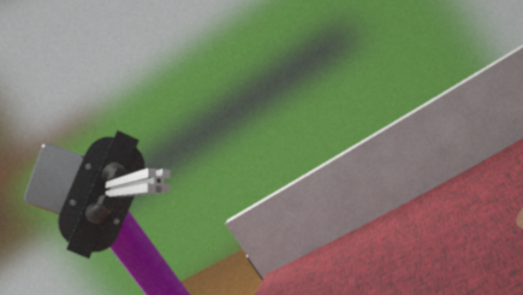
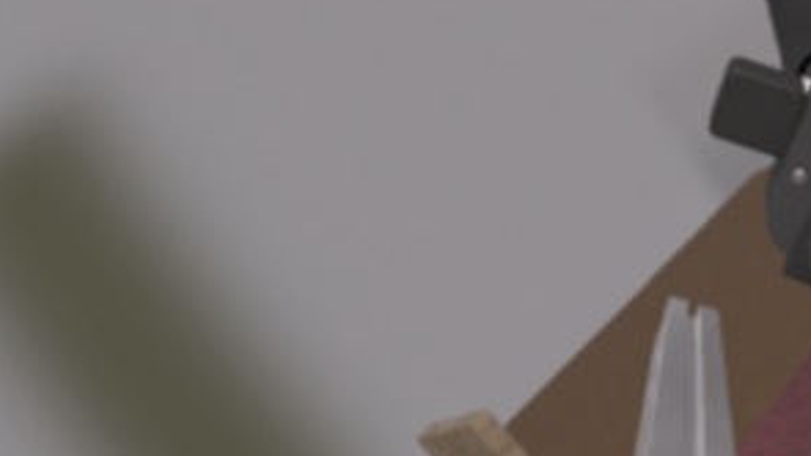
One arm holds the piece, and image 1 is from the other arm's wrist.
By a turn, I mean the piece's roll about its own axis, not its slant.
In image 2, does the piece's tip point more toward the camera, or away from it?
Away

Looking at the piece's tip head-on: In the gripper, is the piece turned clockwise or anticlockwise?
Anticlockwise
